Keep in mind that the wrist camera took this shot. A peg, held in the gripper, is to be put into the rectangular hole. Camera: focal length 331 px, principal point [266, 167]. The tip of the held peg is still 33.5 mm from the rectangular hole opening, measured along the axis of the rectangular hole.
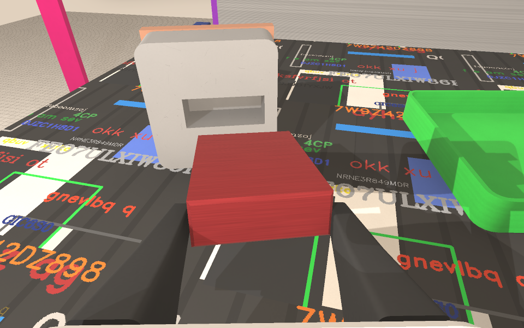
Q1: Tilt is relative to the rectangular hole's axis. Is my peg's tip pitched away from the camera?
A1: Yes.
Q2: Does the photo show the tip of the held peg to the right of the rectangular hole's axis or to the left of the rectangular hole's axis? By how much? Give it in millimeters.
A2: right, 9 mm
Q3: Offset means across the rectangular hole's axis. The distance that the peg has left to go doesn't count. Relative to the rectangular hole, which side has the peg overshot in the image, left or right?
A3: Right
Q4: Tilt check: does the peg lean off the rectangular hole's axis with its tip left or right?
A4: left
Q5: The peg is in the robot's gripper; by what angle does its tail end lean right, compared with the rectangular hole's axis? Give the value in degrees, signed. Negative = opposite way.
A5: 2
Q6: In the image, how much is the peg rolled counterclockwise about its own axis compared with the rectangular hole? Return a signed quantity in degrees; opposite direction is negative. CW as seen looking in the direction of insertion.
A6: -1
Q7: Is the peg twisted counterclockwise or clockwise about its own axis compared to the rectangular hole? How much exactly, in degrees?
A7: clockwise, 1 degree
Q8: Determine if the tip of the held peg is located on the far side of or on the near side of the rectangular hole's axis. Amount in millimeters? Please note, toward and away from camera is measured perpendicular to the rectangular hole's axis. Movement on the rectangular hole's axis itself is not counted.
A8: far side, 2 mm
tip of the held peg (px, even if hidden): [244, 147]
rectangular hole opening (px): [224, 112]
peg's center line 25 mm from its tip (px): [249, 168]
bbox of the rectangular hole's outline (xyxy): [181, 95, 264, 128]
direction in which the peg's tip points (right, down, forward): [-0.14, -0.37, 0.92]
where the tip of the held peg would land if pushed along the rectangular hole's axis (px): [241, 114]
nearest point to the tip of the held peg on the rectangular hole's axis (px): [225, 145]
